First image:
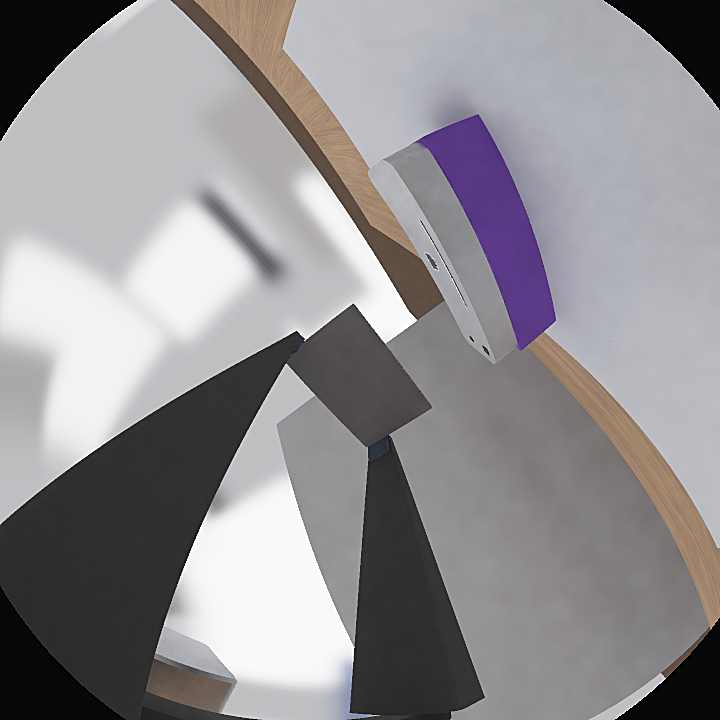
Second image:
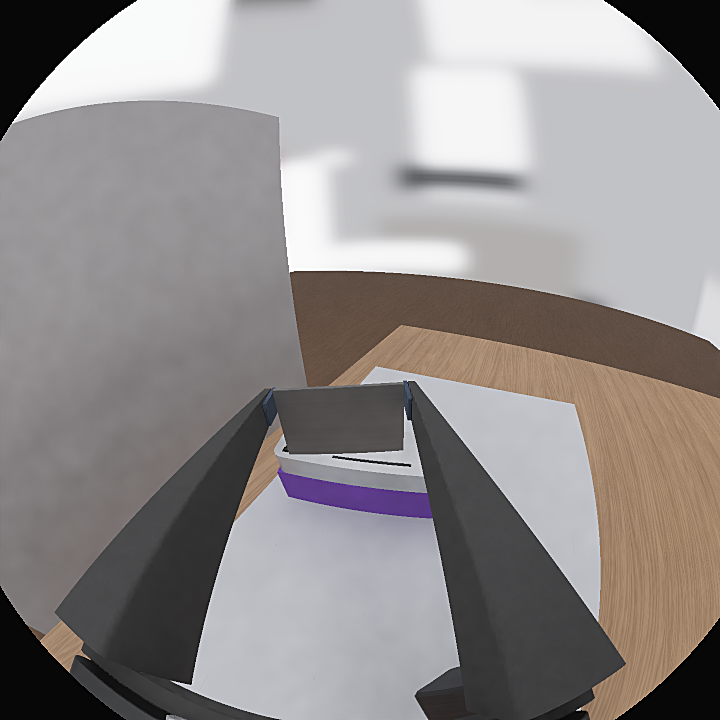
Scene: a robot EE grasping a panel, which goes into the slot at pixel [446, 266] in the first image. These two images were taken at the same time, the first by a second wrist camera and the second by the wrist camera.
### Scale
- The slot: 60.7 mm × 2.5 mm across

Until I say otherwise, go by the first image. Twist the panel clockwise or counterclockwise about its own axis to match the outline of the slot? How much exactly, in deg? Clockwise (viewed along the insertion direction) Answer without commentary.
12 degrees clockwise
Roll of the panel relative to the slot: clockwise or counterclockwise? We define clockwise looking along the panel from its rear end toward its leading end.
Counterclockwise
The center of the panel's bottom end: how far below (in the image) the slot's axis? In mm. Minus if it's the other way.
22.5
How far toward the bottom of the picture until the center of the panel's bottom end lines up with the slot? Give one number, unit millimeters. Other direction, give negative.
-22.5
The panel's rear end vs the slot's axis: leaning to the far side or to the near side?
Far side
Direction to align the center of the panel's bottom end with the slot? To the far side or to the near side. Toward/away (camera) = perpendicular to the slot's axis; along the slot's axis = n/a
Far side
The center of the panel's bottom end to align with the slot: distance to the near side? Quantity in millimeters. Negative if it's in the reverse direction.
-33.6
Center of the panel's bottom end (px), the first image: [396, 359]
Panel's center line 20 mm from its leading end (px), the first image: [359, 384]
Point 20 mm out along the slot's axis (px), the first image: [418, 286]
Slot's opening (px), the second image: [370, 461]
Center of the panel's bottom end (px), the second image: [345, 452]
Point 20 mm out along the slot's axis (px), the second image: [369, 443]
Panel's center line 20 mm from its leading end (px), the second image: [340, 421]
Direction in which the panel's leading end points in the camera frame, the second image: [0.05, 0.92, 0.39]
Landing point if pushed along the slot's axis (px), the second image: [353, 504]
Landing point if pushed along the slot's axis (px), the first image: [491, 290]
